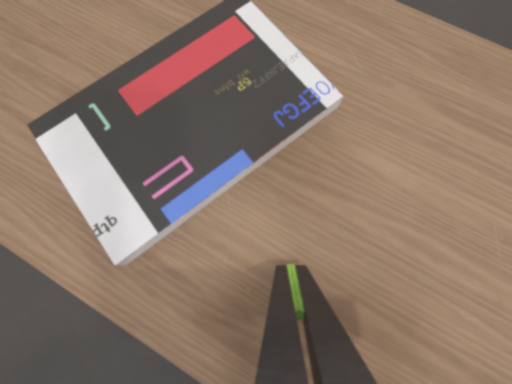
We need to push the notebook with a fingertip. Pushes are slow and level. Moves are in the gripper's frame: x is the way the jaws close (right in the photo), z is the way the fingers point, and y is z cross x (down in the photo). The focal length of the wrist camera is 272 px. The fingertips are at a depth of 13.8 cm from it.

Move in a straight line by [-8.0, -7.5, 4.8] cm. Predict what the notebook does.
It slides, and turns clockwise by about 30° (seen from above).
